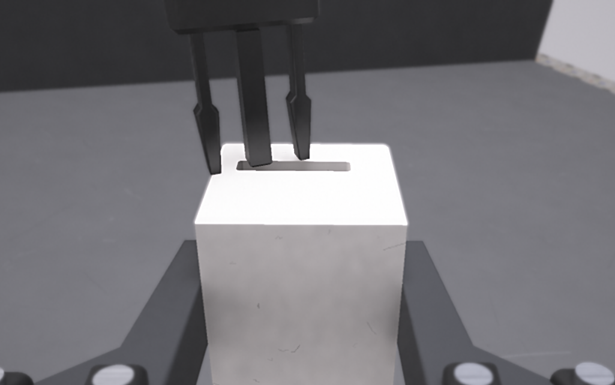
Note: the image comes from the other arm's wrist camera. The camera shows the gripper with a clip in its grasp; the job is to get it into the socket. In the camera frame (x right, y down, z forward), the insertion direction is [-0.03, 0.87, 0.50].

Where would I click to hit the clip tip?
(259, 162)

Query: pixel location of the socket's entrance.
(294, 166)

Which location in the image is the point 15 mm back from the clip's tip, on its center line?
(250, 80)

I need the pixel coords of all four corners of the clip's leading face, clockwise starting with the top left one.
(206, 166), (304, 151), (310, 158), (210, 175)

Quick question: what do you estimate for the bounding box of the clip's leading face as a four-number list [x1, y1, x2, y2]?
[206, 151, 310, 175]

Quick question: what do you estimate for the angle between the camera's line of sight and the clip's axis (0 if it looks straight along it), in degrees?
67

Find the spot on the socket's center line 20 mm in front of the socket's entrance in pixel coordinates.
(292, 55)

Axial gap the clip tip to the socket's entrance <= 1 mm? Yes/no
Yes

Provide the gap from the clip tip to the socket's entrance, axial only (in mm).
0.6

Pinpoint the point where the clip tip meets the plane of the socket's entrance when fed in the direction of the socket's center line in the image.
(259, 165)

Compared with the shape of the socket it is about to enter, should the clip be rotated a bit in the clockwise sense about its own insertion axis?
Yes

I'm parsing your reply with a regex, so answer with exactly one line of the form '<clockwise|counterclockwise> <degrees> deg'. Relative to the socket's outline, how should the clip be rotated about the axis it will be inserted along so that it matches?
clockwise 19 deg

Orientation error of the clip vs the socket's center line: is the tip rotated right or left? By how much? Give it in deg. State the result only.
3° right

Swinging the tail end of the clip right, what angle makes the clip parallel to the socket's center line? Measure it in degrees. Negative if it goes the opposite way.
+3

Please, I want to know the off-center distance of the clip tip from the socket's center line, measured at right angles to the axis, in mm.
6.3

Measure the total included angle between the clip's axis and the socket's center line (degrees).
3
